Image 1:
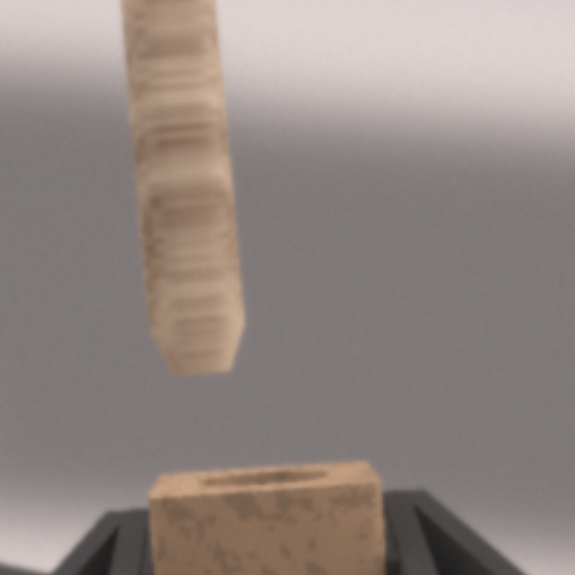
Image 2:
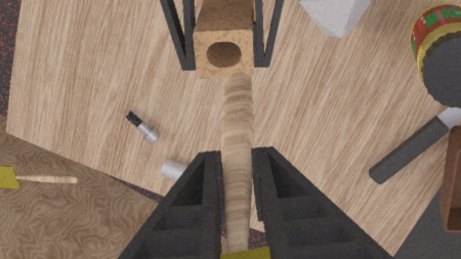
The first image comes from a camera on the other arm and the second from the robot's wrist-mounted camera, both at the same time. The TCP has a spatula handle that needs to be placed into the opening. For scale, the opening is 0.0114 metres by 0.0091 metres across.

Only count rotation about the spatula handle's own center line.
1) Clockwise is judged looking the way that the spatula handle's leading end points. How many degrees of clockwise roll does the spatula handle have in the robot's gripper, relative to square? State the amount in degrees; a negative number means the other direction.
-8.9
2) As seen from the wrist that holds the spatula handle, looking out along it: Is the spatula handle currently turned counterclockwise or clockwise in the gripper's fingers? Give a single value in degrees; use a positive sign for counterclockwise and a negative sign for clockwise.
8.9
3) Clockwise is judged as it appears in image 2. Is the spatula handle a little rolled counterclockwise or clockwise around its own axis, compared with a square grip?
Counterclockwise
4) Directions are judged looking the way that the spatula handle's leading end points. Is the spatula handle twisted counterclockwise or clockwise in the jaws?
Counterclockwise
